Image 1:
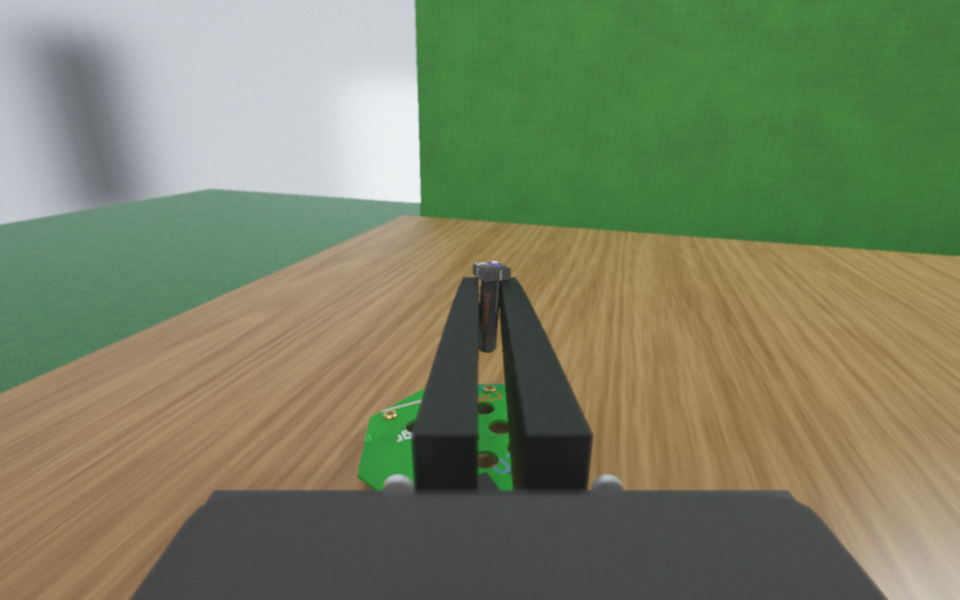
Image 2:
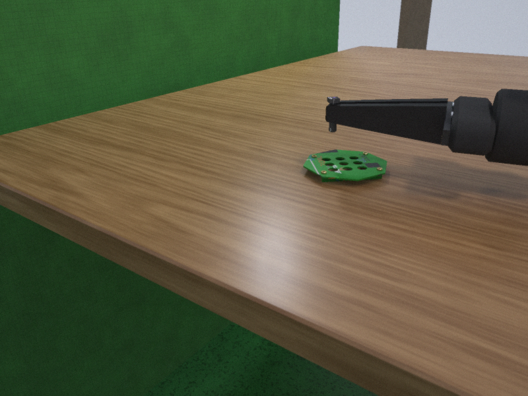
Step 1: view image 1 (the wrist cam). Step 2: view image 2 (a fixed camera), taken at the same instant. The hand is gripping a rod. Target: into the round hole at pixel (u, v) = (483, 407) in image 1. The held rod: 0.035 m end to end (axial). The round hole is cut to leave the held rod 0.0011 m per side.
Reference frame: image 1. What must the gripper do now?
Swing the rod's back end 2.2° left, pivoting on its bottom. Move the rod 5.3 mm away from the camera. Then guide it straight in.
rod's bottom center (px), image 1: (486, 349)
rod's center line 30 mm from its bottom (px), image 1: (491, 278)
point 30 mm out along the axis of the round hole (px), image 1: (484, 345)
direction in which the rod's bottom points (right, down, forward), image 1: [-0.06, 0.94, 0.33]
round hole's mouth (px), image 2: (326, 159)
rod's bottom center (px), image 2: (332, 131)
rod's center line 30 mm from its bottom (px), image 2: (333, 102)
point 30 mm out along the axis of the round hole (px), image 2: (327, 132)
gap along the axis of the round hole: 30.8 mm
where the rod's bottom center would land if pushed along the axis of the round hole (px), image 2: (331, 159)
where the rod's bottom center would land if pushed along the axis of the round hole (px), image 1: (484, 415)

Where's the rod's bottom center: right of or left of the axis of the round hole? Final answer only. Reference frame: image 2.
right

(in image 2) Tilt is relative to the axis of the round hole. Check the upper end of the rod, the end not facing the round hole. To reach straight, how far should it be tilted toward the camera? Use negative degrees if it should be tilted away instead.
2.6°

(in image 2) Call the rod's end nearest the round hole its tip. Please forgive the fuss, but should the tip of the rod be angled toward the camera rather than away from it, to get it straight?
No
